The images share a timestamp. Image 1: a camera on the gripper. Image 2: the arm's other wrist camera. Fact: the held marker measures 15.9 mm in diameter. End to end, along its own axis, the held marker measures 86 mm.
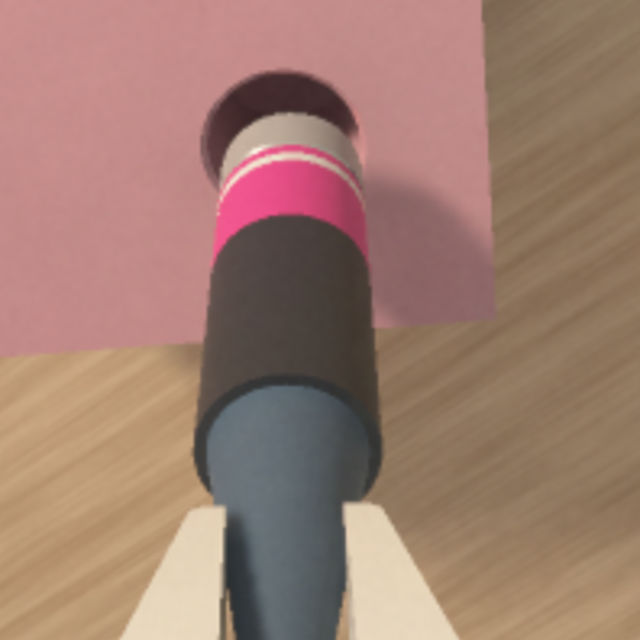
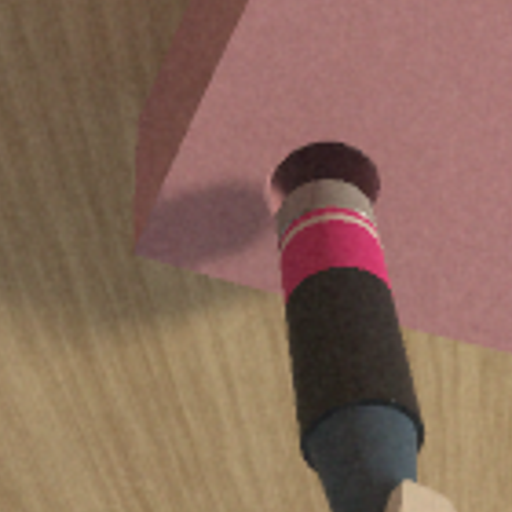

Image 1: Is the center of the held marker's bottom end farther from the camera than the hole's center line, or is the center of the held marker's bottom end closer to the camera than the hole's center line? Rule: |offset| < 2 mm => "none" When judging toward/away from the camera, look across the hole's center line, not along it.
none
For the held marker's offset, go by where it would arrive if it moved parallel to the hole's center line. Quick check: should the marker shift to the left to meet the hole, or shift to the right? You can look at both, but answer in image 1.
It should shift to the left.
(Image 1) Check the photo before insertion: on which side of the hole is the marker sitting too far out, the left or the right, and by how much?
The right, 1.0 mm
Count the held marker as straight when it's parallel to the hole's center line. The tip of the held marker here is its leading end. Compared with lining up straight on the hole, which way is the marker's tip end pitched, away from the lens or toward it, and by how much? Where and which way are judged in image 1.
Toward the lens, 2.7°
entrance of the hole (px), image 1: [283, 146]
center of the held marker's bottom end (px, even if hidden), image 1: [292, 172]
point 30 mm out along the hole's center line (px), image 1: [283, 273]
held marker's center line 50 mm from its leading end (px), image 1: [287, 459]
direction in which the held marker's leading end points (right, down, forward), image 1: [0.00, -0.38, 0.93]
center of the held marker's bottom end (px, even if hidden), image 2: [324, 216]
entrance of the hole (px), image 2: [322, 189]
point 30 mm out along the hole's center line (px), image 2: [350, 310]
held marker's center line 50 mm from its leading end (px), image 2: [363, 447]
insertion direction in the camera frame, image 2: [-0.19, -0.58, 0.79]
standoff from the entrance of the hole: 6.5 mm
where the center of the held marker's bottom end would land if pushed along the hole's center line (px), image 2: [319, 193]
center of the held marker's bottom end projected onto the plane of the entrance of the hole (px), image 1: [291, 148]
